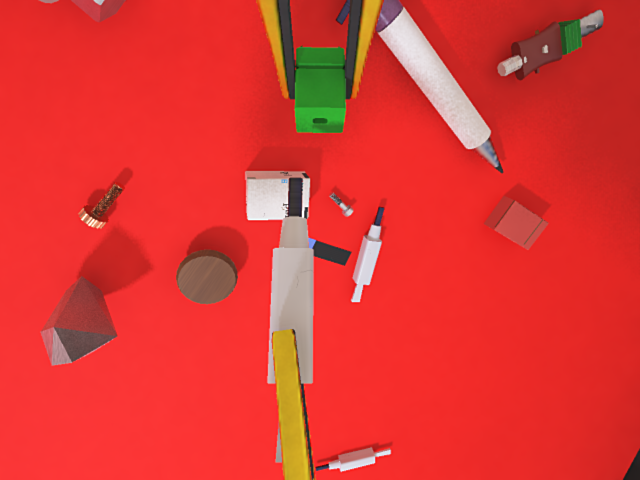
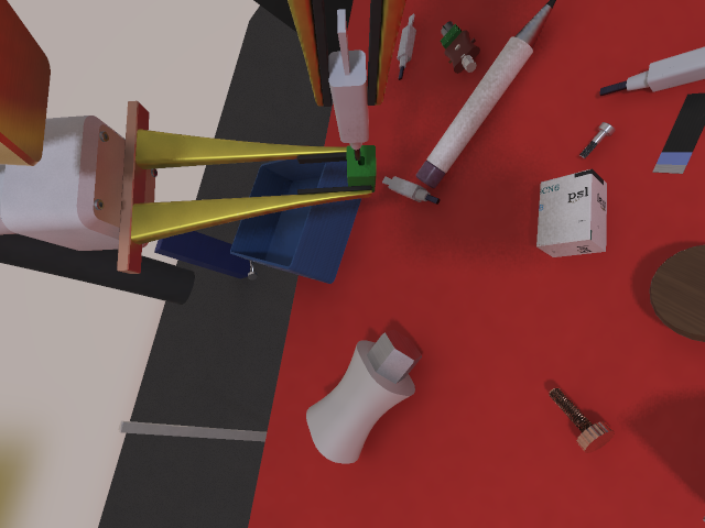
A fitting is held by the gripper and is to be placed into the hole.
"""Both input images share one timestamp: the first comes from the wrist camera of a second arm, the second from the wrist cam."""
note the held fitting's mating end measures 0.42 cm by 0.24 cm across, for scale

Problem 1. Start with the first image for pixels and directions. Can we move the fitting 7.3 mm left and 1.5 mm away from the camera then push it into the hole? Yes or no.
No. That move goes the wrong way. Tilt the fitting's tail end 2.4° away from the camera, pivoting on its leading end. Shift the fitting 7.3 mm right and 1.5 mm away from the camera. Then guide it straight in.

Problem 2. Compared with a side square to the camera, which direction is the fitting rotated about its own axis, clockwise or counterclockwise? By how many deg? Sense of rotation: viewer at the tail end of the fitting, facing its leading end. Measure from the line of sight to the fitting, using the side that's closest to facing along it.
Hard to tell from this view: probably between 13.0° clockwise and 18.0° counterclockwise. A closer look or another angle would help.

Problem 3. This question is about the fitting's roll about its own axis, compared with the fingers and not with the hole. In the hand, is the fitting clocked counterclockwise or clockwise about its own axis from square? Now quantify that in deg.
Hard to tell from this view: somewhere between 18.0° clockwise and 11.0° counterclockwise. A closer look or another angle would help.
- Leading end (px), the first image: (295, 179)
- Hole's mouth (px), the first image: (319, 120)
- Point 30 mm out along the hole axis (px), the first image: (319, 209)
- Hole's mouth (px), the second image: (361, 160)
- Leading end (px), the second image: (357, 155)
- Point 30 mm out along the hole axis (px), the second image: (361, 129)
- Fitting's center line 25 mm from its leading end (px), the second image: (354, 125)
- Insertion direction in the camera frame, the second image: [0.02, 0.17, 0.98]
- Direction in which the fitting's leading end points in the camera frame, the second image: [0.07, 0.17, 0.98]
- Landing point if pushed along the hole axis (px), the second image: (358, 175)
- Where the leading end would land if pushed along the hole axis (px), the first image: (296, 117)

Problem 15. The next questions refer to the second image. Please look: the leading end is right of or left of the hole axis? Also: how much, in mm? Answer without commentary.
1.5 mm left

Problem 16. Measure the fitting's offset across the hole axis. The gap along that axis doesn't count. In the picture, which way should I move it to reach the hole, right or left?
right
